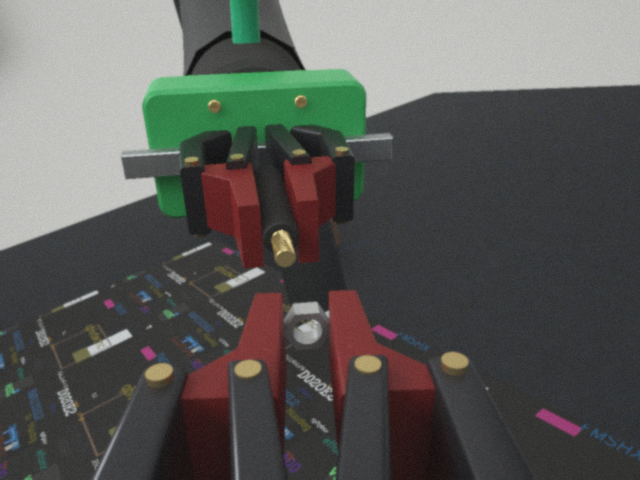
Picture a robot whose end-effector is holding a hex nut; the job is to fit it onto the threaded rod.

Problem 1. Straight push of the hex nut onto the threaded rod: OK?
No. Swing the hex nut's back end 2° right and 7° away from the camera, pivoting on its leading end. Shift the hex nut 1.4 mm left. Then guide it straight on.

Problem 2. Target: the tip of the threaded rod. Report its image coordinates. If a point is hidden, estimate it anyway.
(285, 258)

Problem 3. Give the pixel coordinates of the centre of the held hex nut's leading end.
(305, 319)

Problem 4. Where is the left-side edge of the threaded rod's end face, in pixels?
(275, 261)

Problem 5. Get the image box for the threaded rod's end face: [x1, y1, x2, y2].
[275, 249, 295, 267]

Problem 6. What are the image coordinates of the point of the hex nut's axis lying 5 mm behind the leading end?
(307, 331)

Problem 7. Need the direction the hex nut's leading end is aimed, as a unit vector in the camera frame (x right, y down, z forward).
[-0.11, -0.40, 0.91]

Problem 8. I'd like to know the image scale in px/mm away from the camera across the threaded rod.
3.0

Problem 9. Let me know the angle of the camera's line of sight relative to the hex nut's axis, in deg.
33°

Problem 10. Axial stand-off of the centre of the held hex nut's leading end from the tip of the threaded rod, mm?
28.1 mm

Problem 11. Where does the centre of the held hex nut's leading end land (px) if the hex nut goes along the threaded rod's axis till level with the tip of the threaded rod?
(290, 257)

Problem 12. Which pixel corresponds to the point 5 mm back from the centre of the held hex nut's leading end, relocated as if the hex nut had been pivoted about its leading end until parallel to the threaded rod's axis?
(309, 333)
